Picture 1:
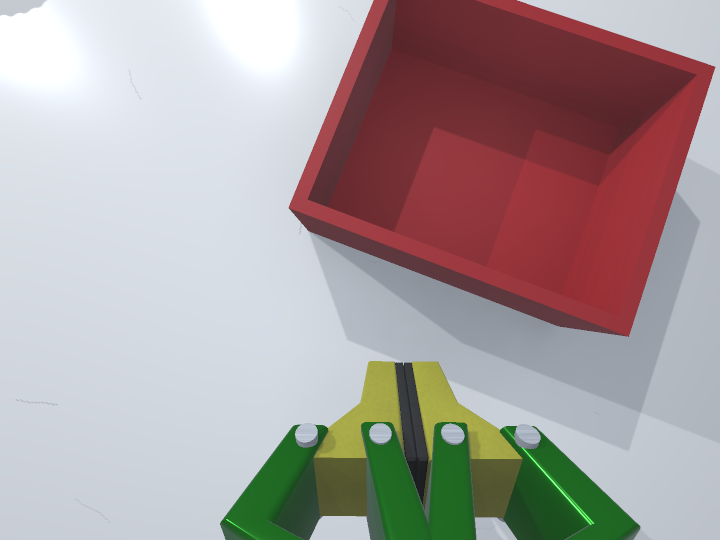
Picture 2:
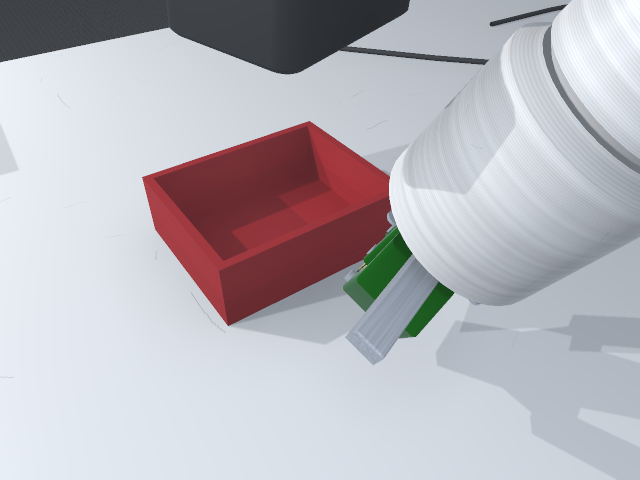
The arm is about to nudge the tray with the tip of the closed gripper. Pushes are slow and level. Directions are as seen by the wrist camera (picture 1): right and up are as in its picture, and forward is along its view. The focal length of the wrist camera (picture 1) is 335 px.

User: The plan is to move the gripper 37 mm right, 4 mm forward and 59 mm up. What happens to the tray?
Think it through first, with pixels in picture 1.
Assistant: The push goes from (401, 389) to (522, 187).
In picture 1, it goes mostly up.
The center of mass is at (478, 166). Projected to the push's height, it's at (489, 152).
The push's line passes right of the center of mass.
Pushing up, right of the center of mass, turns it counterclockwise.
Answer: It slides, and turns counterclockwise by about 25° (seen from above).

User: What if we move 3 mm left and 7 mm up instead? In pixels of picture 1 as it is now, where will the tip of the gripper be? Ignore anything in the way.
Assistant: (389, 364)

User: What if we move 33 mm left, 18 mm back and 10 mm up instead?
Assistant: (270, 371)

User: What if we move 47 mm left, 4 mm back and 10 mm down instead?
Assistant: (232, 431)
